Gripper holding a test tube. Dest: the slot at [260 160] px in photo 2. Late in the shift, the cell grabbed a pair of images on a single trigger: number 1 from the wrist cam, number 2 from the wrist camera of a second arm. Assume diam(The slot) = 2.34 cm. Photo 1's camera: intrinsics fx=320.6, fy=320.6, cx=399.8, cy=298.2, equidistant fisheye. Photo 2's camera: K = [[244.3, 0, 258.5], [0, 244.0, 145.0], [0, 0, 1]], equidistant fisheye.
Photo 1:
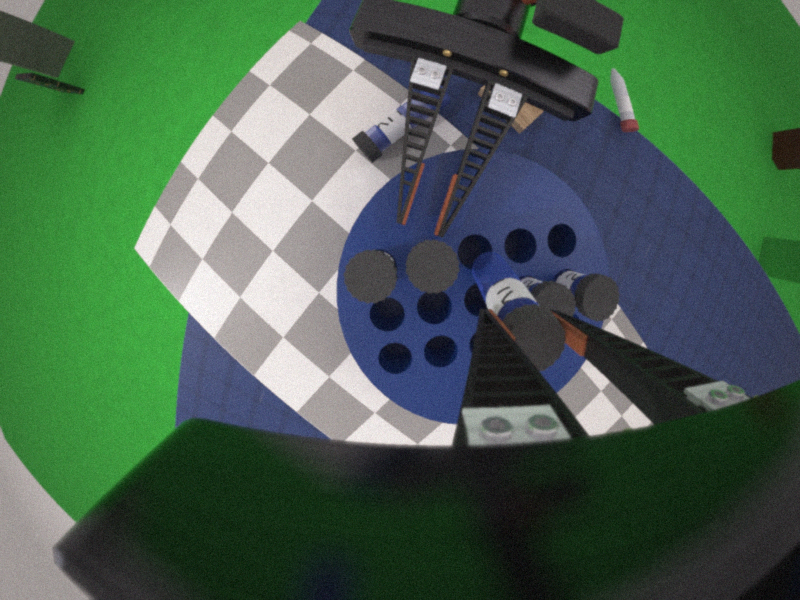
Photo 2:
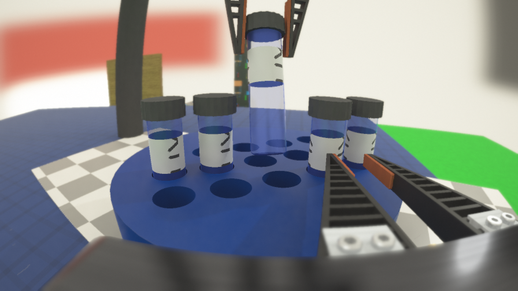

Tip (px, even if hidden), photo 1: (488, 268)
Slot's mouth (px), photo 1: (481, 299)
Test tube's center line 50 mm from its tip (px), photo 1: (511, 305)
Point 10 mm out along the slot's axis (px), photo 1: (484, 302)
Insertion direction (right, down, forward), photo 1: [0.03, -0.20, 0.98]
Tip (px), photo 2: (268, 153)
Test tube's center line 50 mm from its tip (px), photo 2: (265, 71)
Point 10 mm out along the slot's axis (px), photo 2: (260, 147)
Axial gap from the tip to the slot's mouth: 0.013 m
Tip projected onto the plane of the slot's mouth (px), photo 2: (268, 173)
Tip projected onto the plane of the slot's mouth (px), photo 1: (483, 265)

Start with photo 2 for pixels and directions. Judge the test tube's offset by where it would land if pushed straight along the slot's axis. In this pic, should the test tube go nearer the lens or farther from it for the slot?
Farther

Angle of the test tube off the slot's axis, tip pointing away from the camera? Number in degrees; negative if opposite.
-14.3

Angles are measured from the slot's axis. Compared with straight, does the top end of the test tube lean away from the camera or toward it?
away

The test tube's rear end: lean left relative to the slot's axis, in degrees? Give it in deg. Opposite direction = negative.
3.5

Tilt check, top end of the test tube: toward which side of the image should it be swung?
Right

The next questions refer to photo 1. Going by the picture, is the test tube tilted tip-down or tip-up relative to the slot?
tip-up

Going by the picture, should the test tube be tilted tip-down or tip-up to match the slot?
tip-down
